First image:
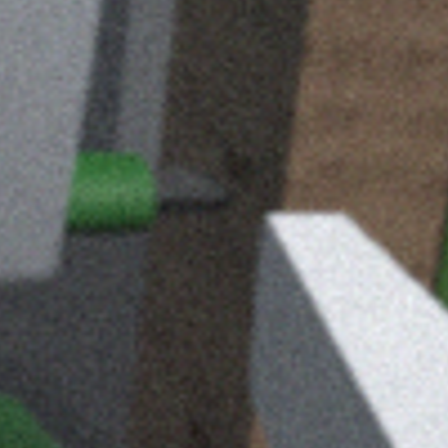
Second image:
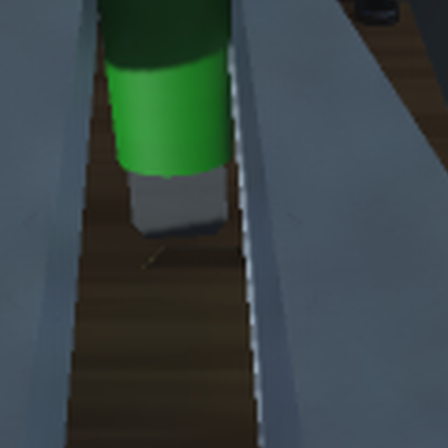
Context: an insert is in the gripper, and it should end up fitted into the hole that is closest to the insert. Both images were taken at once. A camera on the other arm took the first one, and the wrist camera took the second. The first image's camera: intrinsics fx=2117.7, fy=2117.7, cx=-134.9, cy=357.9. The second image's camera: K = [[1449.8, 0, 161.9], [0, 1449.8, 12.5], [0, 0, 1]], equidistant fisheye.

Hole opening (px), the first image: (236, 168)
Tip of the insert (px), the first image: (222, 192)
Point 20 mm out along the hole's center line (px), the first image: (54, 165)
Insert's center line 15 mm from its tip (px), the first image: (88, 193)
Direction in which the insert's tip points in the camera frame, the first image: [0.98, -0.03, 0.18]
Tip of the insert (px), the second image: (181, 232)
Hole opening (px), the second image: (201, 257)
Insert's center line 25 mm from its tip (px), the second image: (166, 19)
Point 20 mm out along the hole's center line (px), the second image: (204, 90)
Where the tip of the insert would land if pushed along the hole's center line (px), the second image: (181, 246)
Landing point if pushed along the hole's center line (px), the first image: (239, 192)

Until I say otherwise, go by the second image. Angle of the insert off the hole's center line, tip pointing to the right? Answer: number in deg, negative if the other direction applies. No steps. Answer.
3.8

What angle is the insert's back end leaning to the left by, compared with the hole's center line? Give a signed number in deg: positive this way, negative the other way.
3.8

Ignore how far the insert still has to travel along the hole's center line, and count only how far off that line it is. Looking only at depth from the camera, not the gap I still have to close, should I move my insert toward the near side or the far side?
Toward the near side.

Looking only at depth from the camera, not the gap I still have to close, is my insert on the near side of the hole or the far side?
It's on the far side.

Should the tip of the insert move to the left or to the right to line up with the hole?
Right

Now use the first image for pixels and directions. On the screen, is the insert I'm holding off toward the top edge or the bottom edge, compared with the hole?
bottom
